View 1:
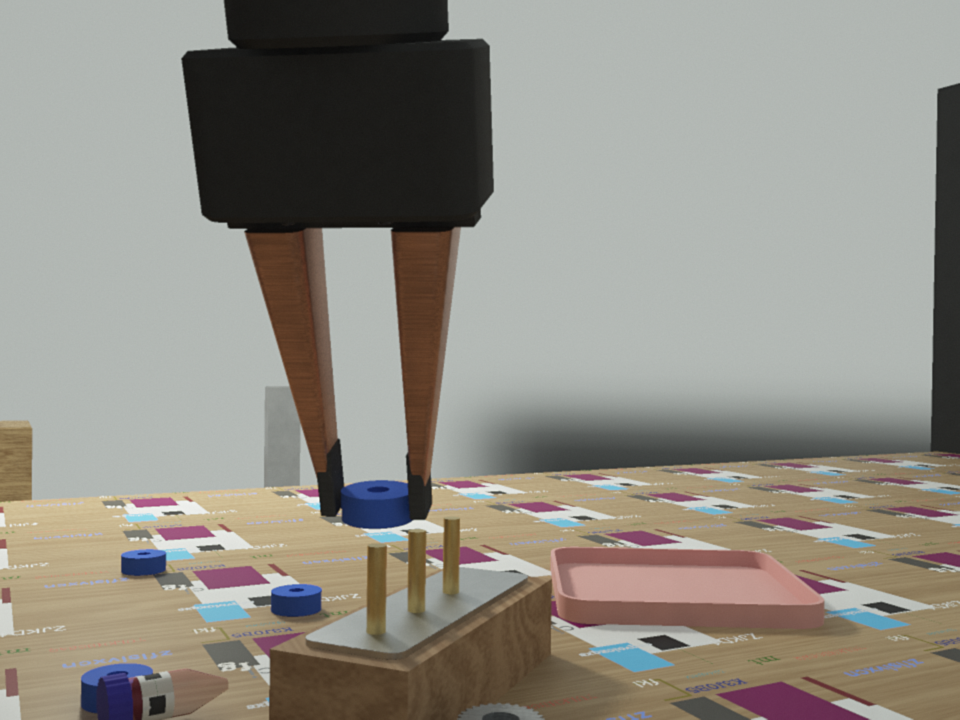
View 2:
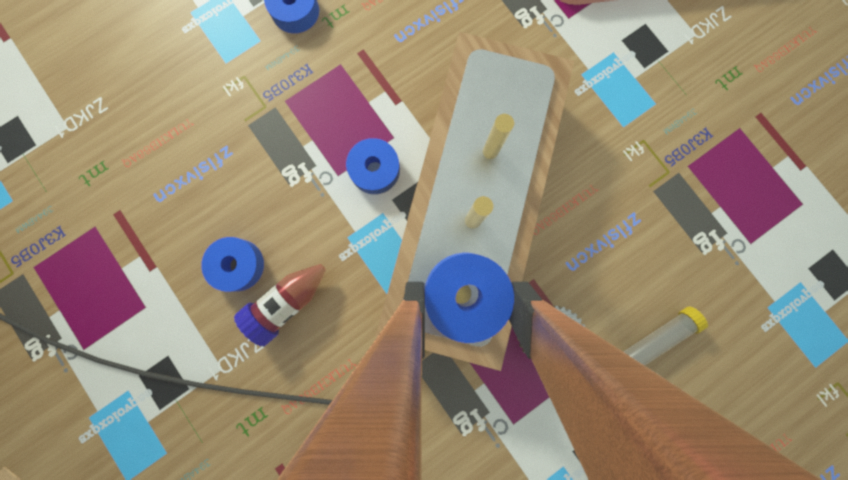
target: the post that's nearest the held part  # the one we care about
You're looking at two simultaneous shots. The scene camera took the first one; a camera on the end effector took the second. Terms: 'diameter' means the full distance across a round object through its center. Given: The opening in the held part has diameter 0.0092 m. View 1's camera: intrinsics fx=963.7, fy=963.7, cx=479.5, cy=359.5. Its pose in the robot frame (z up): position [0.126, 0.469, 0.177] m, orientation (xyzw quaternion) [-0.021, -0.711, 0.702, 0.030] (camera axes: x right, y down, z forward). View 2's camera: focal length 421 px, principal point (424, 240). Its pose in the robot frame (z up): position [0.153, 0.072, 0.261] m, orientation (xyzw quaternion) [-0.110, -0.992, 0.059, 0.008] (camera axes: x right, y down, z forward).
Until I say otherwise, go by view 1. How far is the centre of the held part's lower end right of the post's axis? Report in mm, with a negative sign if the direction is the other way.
0
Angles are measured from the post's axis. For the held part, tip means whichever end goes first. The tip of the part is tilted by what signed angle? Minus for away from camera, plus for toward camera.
-7°
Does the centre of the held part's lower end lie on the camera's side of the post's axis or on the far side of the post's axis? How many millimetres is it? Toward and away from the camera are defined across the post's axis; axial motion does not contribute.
0 mm
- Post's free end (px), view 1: (377, 545)
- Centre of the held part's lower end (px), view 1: (378, 518)
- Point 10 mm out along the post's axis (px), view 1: (377, 520)
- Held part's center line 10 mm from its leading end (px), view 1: (378, 494)
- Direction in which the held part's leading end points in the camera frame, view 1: [0.00, 0.99, 0.13]
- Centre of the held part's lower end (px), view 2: (465, 293)
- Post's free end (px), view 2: (461, 293)
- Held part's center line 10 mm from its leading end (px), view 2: (468, 297)
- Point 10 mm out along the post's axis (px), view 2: (463, 293)
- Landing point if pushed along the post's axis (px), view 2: (462, 293)
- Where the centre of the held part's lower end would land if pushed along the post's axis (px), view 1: (378, 545)
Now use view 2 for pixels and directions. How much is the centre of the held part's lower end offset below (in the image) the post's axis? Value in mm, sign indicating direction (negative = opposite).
0
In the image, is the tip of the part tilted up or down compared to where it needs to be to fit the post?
up
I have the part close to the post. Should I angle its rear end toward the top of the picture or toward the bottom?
Top
